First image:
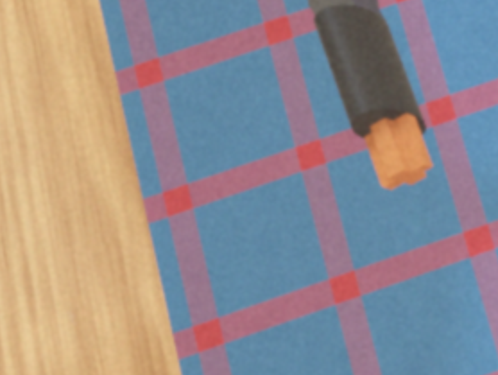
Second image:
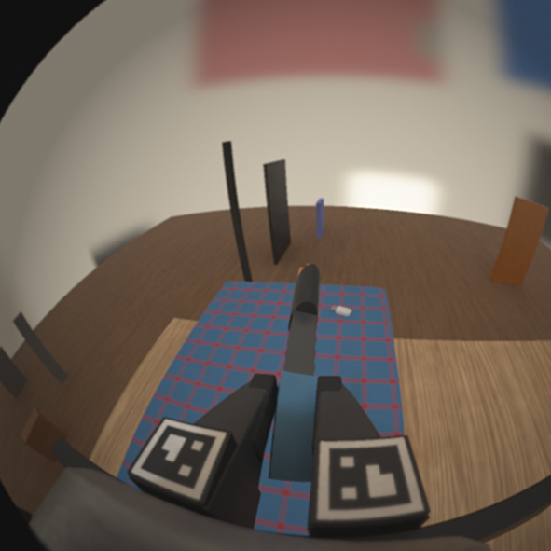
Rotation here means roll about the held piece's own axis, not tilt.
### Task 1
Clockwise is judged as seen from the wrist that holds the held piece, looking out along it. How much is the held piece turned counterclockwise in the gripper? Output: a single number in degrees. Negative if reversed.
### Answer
-16
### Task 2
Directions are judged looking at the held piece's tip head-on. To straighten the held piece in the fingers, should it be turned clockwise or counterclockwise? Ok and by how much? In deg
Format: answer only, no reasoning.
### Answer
16° clockwise
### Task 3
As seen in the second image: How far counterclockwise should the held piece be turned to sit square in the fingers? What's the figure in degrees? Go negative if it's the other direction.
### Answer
16
